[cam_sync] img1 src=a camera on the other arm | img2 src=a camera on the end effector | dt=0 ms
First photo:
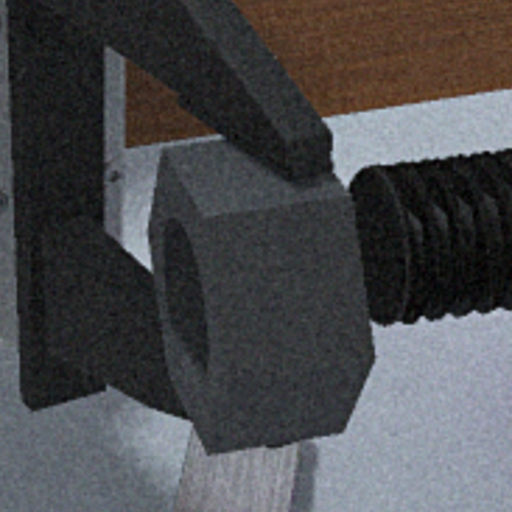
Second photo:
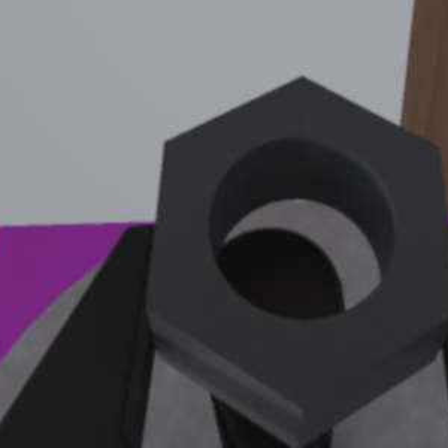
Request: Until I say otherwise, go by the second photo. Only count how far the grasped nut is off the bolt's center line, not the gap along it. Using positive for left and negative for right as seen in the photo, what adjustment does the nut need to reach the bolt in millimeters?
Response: +4.4 mm
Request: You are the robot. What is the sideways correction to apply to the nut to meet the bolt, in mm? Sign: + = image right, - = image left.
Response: -4.4 mm
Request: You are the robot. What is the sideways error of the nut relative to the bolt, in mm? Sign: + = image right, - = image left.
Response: +4.4 mm
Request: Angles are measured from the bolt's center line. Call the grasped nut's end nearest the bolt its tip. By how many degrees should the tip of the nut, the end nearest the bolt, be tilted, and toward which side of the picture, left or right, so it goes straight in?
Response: 2° to the right
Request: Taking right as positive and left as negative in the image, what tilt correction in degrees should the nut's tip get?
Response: 2°
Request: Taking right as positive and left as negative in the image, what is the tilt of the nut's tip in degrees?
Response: -2°
